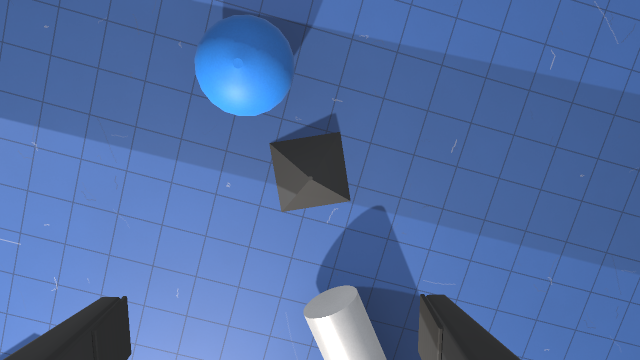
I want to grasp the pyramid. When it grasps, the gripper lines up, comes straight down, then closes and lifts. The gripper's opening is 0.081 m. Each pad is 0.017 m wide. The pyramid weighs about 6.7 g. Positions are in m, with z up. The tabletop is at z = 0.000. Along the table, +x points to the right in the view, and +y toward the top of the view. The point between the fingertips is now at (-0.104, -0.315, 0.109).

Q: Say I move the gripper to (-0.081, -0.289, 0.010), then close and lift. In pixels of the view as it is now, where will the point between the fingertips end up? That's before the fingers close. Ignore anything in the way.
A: (337, 173)

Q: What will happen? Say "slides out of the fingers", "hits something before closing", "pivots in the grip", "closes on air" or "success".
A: slides out of the fingers

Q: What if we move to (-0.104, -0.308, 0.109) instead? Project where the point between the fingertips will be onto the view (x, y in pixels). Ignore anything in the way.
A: (274, 301)

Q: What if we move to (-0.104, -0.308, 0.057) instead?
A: (284, 244)

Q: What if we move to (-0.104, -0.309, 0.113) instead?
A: (273, 309)

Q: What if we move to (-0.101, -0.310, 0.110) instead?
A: (283, 308)

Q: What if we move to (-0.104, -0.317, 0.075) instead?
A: (282, 283)

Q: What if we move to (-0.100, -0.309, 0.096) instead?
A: (290, 283)
